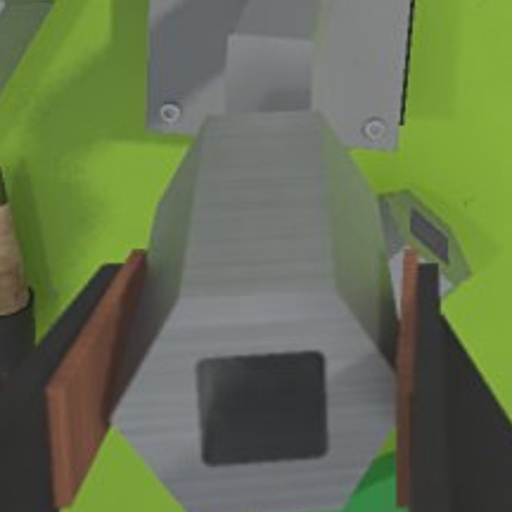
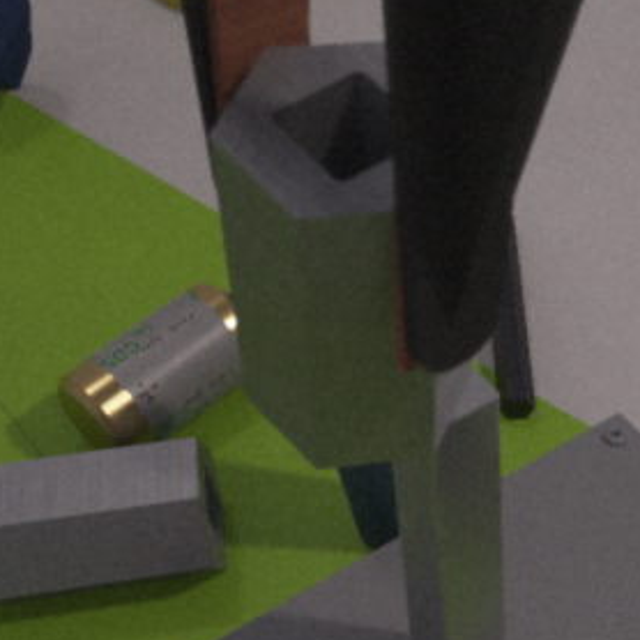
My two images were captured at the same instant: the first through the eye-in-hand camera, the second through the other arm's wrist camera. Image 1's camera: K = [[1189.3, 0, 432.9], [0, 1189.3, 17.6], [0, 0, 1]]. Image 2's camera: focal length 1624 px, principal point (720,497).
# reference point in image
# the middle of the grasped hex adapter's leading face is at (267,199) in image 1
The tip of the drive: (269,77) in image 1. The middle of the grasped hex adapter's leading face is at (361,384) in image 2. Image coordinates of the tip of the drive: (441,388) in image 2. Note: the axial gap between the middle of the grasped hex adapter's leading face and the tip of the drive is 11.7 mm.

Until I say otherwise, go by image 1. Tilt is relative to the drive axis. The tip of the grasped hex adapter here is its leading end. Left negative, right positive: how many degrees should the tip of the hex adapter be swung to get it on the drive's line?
6°

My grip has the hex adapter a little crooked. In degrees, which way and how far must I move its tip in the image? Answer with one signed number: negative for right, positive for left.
-6°

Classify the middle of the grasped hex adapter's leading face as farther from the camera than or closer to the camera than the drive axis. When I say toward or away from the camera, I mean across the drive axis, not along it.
Farther

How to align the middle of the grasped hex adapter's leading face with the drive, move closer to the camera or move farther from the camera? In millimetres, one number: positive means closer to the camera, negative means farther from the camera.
+13.2

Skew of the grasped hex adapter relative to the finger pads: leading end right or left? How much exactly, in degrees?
7 degrees left

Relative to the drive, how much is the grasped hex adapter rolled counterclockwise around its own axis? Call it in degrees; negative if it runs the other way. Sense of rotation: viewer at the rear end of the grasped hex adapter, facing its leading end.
+5

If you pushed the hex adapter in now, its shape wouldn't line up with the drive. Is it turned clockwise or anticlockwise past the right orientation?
It's turned anticlockwise past it.
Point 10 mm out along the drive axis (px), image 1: (260,101)
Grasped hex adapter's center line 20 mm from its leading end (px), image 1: (266,269)
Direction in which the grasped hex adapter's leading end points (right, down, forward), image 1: [-0.12, -0.30, 0.95]
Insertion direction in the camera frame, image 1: [-0.01, -0.29, 0.96]
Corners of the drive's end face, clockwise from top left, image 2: (380,381), (452,345), (501,395), (430,434)
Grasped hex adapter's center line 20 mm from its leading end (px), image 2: (357,290)
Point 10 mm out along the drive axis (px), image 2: (438,341)
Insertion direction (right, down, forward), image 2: [-0.09, 0.62, 0.78]
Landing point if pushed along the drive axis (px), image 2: (367,439)
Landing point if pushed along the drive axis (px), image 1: (277,165)

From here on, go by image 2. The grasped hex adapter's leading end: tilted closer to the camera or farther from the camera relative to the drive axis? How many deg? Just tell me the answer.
6 degrees farther

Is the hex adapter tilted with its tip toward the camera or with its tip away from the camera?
It's tilted 6° with its tip away from the camera.
